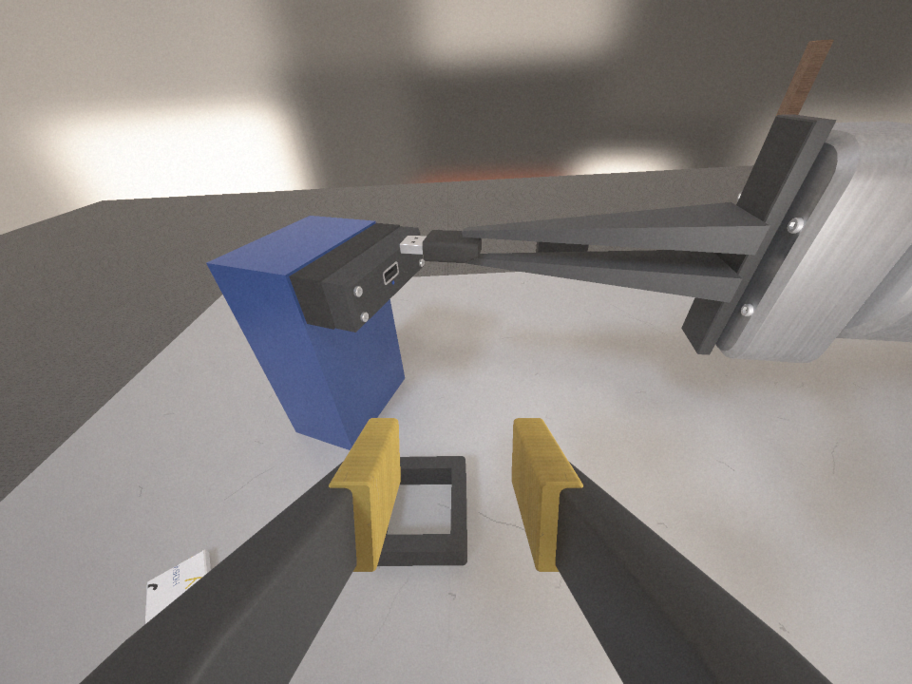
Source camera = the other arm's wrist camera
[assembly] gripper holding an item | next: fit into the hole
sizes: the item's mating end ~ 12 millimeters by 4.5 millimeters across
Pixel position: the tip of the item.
(404, 244)
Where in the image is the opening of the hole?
(391, 273)
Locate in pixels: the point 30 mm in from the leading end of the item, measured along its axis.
(464, 246)
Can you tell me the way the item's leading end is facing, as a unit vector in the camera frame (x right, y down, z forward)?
[-0.97, -0.10, 0.20]
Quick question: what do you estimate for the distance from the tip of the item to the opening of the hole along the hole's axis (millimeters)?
7.0 mm
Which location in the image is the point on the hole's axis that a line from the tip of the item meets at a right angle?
(403, 274)
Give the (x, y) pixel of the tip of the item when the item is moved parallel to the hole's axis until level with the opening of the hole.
(391, 242)
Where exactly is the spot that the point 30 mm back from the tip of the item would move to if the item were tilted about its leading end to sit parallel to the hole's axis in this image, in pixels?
(462, 250)
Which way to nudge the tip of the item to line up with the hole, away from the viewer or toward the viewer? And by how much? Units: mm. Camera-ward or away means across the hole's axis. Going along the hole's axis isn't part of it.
Away, 1.8 mm
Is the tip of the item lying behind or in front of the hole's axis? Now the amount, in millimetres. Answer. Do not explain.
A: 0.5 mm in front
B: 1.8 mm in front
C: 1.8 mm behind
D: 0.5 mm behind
B
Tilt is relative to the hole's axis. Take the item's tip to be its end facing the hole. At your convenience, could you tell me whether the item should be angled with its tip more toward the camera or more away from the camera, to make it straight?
Away
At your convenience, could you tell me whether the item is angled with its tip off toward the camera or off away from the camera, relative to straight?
Toward
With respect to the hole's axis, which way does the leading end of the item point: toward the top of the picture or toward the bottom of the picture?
Down
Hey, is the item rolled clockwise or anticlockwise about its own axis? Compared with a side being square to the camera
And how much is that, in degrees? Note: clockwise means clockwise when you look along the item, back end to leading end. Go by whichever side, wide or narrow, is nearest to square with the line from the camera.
Anticlockwise, 22 degrees
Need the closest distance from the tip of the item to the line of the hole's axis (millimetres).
14.7 mm
